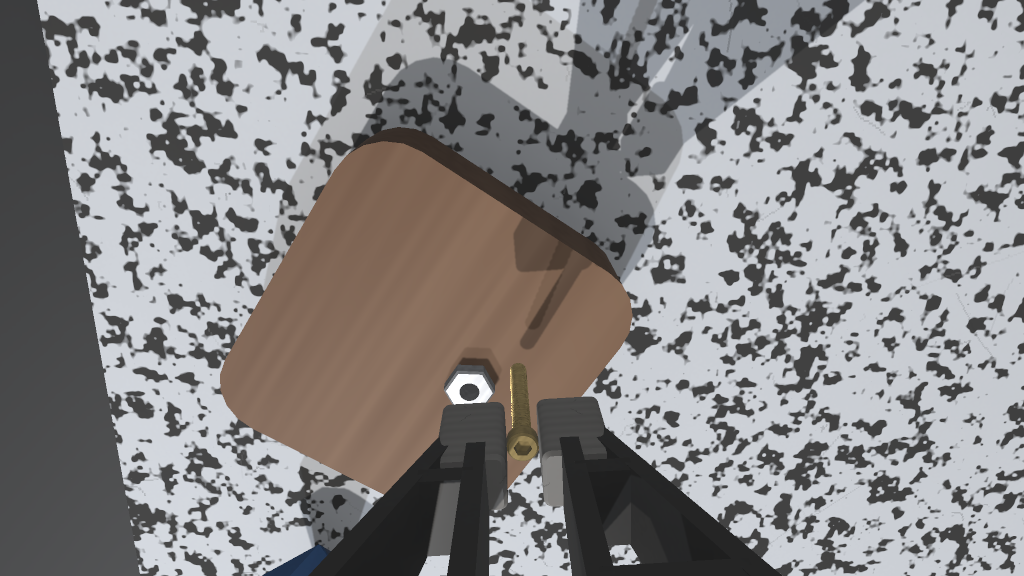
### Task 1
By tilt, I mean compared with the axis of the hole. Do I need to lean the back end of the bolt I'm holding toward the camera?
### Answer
No.

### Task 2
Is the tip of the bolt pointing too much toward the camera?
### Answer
No

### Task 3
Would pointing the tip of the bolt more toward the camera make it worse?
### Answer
No

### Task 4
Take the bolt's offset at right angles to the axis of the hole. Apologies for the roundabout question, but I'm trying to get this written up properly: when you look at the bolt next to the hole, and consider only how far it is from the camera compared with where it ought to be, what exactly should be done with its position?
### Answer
Move it farther from the camera

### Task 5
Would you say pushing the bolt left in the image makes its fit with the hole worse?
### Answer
No
